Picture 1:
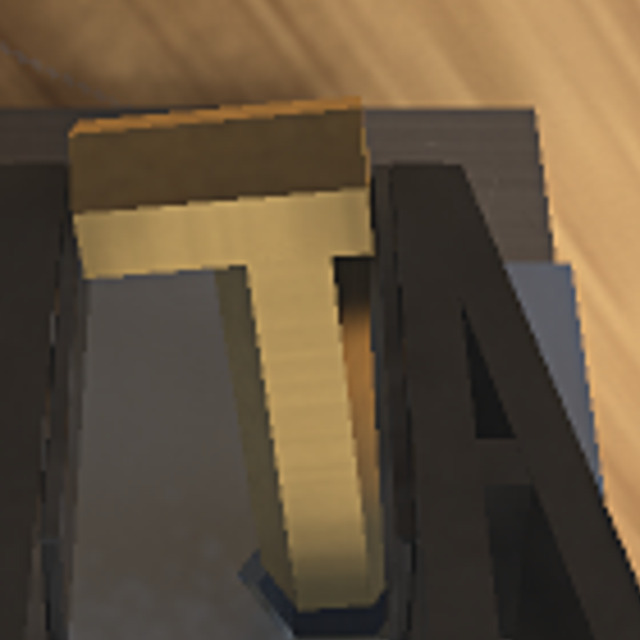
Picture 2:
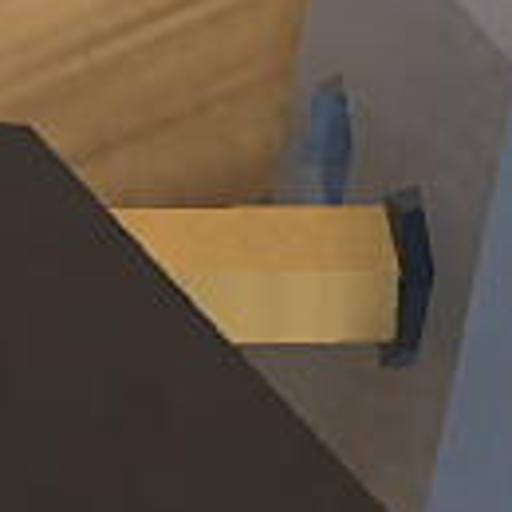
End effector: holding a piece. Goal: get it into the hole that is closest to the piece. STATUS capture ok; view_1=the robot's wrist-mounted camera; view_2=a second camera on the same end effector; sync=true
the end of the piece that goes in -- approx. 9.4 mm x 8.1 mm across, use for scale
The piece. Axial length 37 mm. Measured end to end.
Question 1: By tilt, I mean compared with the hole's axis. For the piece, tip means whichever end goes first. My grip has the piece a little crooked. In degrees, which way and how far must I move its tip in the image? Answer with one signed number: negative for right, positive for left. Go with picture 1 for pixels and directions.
7°

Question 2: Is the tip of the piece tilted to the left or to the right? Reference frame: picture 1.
The tip is tilted to the right.
